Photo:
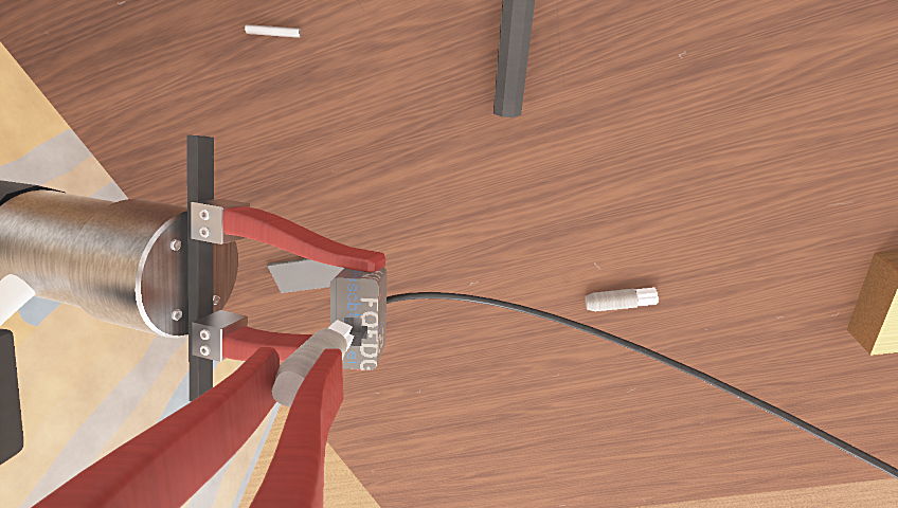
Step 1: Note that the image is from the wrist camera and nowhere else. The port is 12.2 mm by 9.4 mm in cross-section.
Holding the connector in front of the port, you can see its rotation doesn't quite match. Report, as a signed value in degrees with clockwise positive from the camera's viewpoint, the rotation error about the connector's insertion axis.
+21 degrees

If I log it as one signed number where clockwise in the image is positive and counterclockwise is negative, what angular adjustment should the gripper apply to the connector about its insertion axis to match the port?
-21°

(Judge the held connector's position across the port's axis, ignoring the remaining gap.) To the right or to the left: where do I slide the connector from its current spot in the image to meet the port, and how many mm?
To the right, 4.3 mm

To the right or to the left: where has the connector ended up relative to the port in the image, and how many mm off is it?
To the left, 4.3 mm

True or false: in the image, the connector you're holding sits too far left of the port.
True

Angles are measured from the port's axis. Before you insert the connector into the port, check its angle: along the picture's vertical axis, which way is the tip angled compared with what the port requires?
Down
